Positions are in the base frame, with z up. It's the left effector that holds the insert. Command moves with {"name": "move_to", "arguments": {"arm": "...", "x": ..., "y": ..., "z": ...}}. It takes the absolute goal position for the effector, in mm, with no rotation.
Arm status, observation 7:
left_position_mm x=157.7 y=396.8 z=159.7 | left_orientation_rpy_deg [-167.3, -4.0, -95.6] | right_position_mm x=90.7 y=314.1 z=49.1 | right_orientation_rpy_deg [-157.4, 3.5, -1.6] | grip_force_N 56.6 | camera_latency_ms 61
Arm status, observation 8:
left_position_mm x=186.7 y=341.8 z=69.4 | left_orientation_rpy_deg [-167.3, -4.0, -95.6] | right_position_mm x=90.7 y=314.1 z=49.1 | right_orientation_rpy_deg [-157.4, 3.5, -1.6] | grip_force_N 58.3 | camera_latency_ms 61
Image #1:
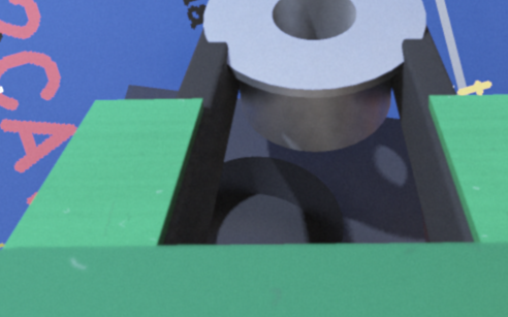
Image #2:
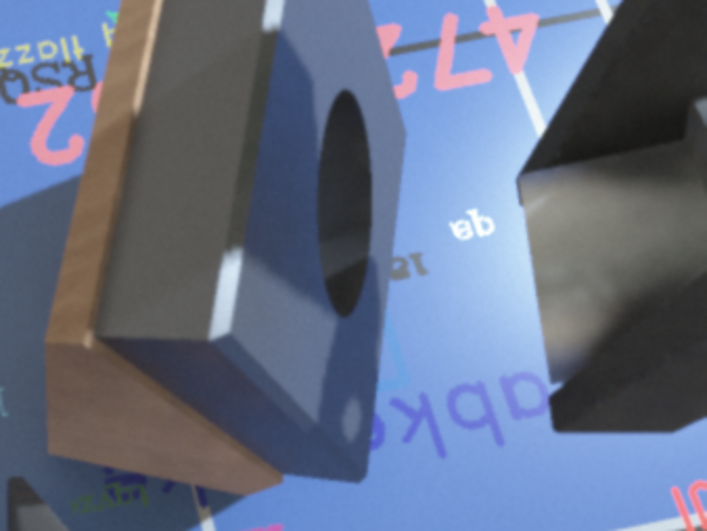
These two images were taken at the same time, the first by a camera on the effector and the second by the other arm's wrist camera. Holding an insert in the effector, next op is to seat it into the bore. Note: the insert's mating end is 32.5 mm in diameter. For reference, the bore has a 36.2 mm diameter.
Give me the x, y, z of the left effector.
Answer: x=186.7 y=341.8 z=69.4
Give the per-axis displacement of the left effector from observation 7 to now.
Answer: x=29.0 y=-55.0 z=-90.3
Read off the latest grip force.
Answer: 58.3 N
